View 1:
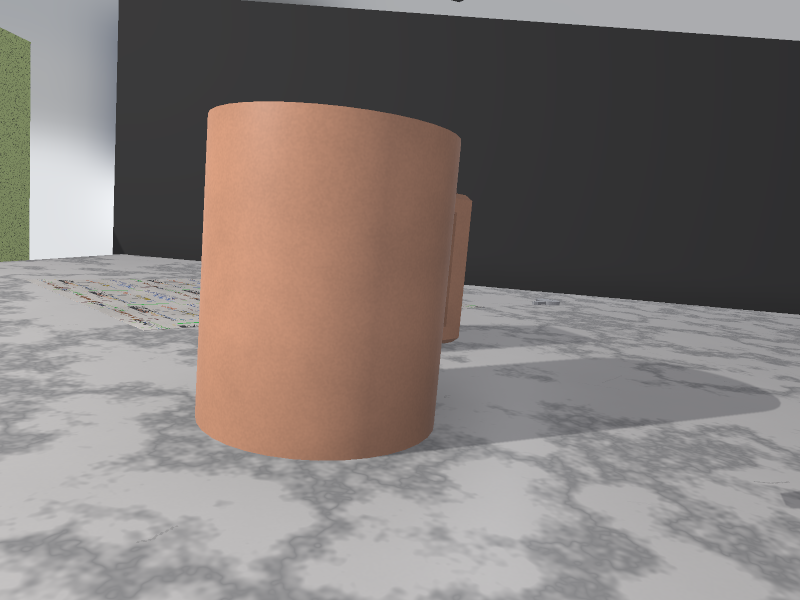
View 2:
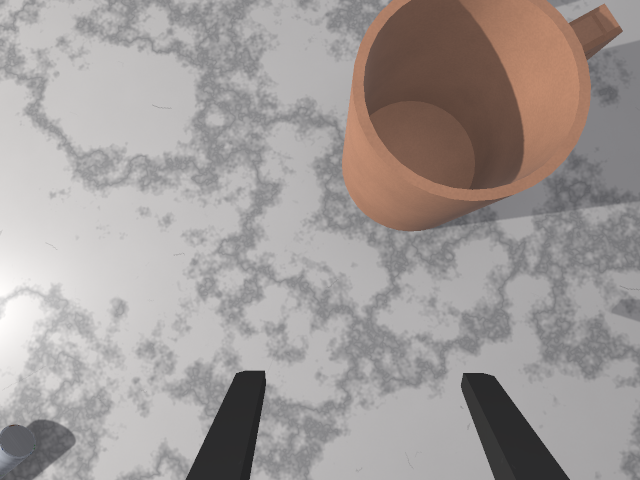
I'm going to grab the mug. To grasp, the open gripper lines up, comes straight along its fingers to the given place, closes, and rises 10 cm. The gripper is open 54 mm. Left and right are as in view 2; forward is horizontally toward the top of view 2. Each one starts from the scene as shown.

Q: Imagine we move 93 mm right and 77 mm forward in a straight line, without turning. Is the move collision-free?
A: Yes.

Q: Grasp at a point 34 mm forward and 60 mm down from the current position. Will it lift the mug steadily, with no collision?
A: No.

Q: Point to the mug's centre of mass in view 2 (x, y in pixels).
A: (440, 132)

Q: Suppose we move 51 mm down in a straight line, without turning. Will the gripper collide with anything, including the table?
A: No.

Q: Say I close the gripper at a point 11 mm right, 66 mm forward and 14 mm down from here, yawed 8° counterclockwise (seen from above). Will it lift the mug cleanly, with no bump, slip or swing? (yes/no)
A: yes

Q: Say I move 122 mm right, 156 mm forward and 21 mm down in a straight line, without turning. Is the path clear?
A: No

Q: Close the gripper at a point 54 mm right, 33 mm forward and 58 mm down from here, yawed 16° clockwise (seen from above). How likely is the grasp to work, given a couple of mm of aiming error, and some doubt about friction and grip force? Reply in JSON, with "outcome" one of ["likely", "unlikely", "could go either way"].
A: {"outcome": "unlikely"}

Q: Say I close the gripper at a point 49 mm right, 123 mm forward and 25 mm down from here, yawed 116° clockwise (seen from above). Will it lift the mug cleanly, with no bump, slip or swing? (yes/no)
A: yes

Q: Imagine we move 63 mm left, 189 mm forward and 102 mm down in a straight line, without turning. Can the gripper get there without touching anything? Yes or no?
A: No

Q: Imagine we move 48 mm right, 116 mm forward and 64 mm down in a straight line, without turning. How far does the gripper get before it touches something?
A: About 62 mm

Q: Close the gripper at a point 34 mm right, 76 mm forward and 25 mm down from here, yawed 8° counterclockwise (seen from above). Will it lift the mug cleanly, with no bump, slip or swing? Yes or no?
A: No

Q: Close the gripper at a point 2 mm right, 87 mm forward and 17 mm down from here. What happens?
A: It's held firmly, and lifts cleanly.

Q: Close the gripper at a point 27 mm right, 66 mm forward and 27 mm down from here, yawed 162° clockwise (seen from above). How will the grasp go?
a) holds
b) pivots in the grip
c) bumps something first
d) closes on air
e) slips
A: a
